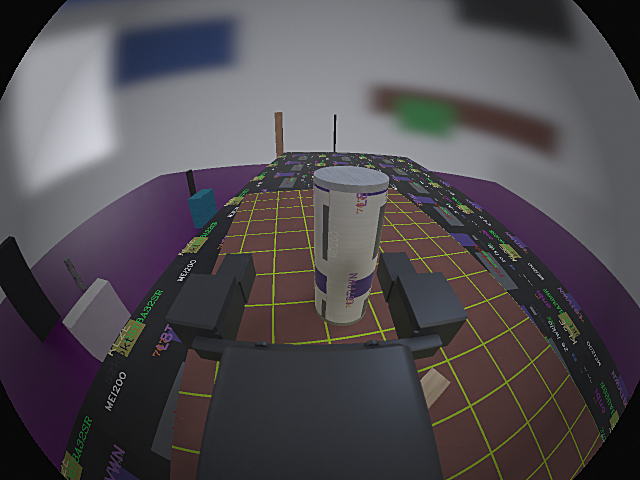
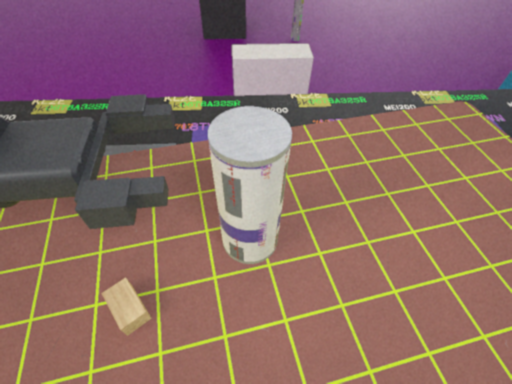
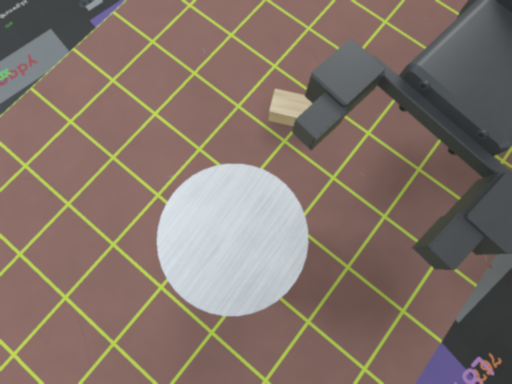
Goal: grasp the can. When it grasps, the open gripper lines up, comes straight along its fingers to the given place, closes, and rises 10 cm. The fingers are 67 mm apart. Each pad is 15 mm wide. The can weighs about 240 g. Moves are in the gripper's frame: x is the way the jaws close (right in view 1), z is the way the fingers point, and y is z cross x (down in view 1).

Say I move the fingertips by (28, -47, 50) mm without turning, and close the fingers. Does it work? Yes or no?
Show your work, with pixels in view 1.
Open fingertips: (306, 156) and (406, 160)
Their height above the table: 148 mm
Way in: clear.
Between the pads: nothing. They close 6 mm to the side of it.
Answer: No

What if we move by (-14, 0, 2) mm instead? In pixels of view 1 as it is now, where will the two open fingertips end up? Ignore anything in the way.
(230, 261) and (351, 261)

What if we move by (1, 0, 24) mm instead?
(264, 240) and (371, 240)

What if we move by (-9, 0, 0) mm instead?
(239, 263) and (362, 263)

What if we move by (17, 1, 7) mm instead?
(286, 258) and (402, 256)

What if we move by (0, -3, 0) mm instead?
(253, 259) and (379, 258)

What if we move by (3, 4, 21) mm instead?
(266, 249) and (373, 248)

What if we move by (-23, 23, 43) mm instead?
(243, 253) and (330, 253)

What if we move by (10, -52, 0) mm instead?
(260, 166) and (413, 169)
